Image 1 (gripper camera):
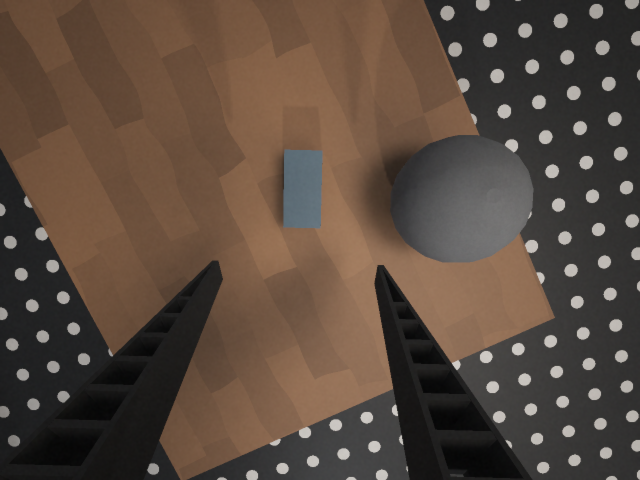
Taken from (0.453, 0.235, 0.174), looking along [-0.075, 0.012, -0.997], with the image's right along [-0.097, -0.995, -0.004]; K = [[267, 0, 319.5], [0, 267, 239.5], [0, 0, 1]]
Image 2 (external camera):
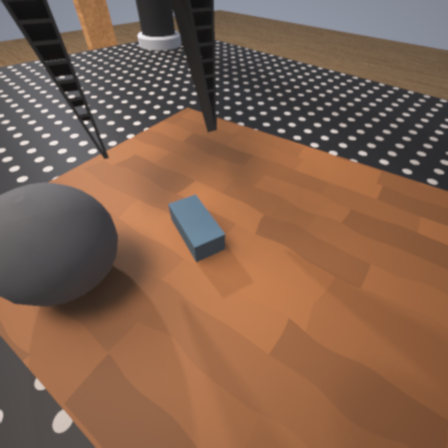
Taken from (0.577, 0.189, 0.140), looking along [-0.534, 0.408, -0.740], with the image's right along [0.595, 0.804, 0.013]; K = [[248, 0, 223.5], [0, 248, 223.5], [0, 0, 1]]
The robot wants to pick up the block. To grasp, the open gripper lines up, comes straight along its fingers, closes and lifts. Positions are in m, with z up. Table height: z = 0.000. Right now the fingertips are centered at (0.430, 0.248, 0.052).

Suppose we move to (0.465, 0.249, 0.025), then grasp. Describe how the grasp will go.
The fingers miss it, and close on air.

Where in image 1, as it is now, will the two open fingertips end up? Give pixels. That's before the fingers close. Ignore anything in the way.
(230, 199) and (360, 202)
